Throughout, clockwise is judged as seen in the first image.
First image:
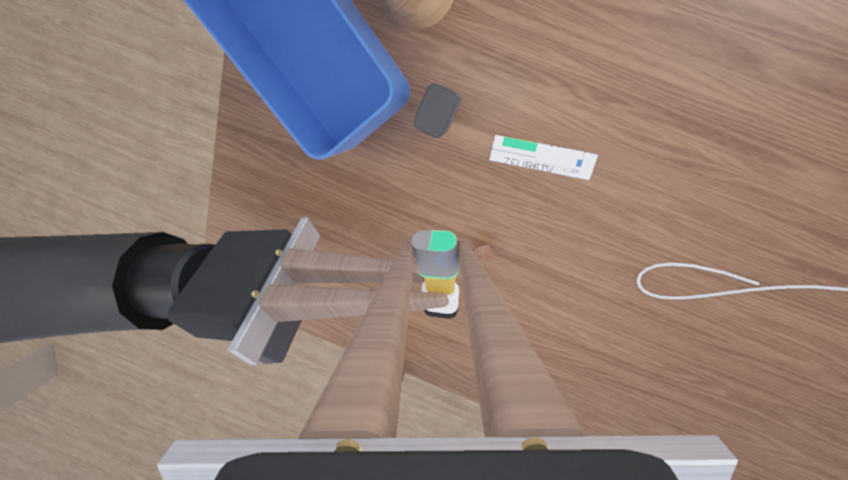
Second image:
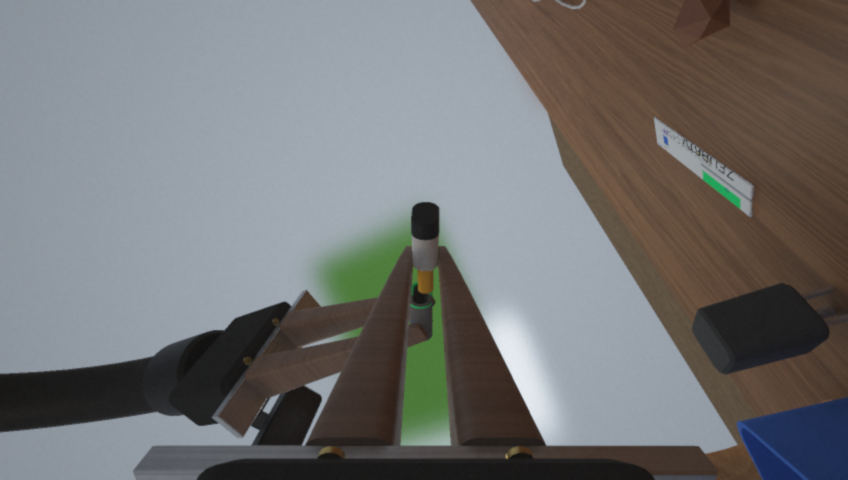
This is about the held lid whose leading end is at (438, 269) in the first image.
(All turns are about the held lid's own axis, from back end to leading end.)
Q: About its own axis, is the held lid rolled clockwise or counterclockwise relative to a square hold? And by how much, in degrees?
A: clockwise, 10 degrees
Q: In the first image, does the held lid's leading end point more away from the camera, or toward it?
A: away
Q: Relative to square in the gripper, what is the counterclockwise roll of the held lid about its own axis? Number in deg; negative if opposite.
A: -10
